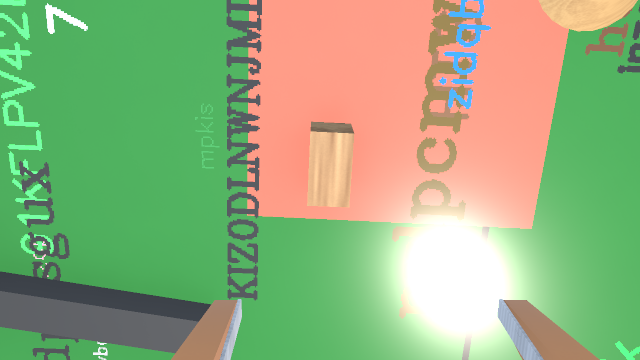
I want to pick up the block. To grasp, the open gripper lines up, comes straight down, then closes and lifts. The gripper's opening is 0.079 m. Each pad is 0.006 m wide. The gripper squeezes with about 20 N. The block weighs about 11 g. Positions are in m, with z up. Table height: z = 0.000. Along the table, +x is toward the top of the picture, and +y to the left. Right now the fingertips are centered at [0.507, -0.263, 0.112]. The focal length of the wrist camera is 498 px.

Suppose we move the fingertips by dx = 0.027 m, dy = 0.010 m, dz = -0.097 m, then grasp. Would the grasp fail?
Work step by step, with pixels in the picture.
Open fingertips: [249, 148] and [414, 148]
Their height above the table: 0.015 m
Way in: clear.
The fingers overlap it by 0.010 m from their tips.
Width at the pads: 0.019 m
Once gripped, the pads press on it head-on.
Weight: about 11 g
Center of mass: [329, 163], 0.008 m horizontally from the middle of where it's gripped
The pads can hold that.
Answer: No.
